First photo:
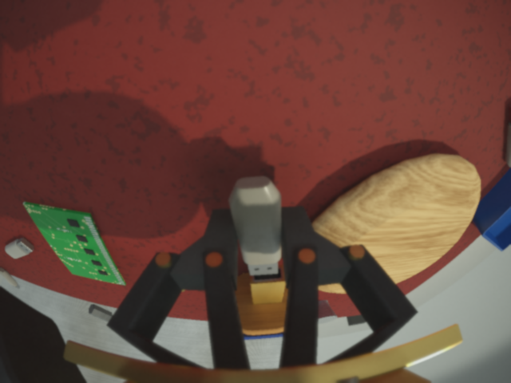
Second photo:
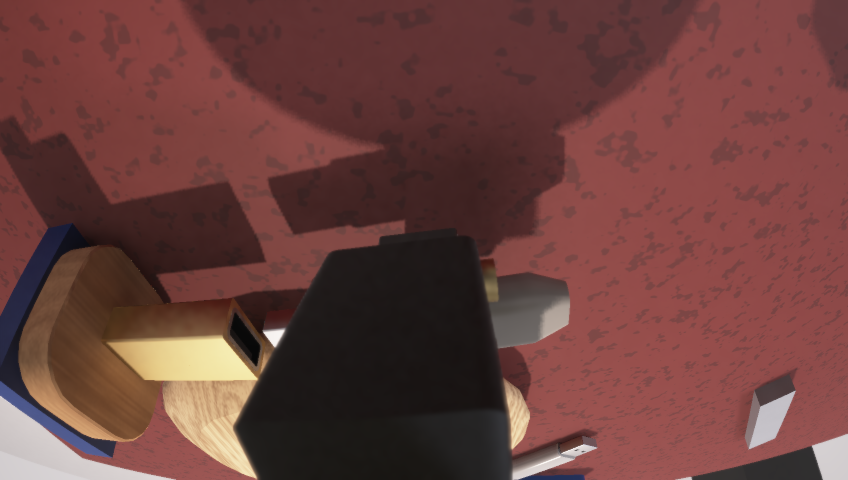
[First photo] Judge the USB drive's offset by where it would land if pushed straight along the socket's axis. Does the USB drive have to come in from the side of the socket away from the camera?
No

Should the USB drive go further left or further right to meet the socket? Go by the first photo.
right

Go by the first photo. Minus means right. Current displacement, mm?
2 mm

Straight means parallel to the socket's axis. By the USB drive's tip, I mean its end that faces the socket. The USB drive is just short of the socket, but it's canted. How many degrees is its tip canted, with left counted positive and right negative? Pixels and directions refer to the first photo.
-3°

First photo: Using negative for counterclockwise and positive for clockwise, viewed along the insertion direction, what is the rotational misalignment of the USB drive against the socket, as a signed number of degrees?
+2°
